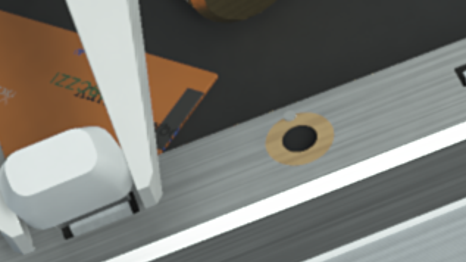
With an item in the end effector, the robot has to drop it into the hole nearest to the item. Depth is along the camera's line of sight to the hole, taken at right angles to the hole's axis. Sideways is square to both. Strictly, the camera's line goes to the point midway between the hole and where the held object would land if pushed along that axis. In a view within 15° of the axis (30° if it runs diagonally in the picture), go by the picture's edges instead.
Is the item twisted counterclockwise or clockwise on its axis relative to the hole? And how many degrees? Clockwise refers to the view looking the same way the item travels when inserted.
Clockwise, 0.3°
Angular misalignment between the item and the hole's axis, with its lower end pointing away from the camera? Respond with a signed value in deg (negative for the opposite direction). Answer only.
+29.5
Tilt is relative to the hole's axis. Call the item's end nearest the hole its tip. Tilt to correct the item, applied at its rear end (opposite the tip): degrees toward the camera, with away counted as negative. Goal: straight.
-29.5°
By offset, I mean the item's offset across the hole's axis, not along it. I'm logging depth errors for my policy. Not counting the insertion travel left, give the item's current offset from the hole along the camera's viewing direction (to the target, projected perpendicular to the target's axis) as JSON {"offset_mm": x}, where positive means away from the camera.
{"offset_mm": 0.7}
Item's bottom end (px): x=89, y=201
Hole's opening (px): x=99, y=215
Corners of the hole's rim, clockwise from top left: x=57, y=219, x=132, y=190, x=140, y=211, x=64, y=240
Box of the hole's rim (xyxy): [57, 190, 140, 240]
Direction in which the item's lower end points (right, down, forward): [-0.02, 0.22, 0.97]
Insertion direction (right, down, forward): [0.13, 0.66, 0.74]
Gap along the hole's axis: 2.9 mm
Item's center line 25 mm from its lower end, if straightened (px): x=41, y=92
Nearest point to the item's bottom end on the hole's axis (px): x=93, y=203
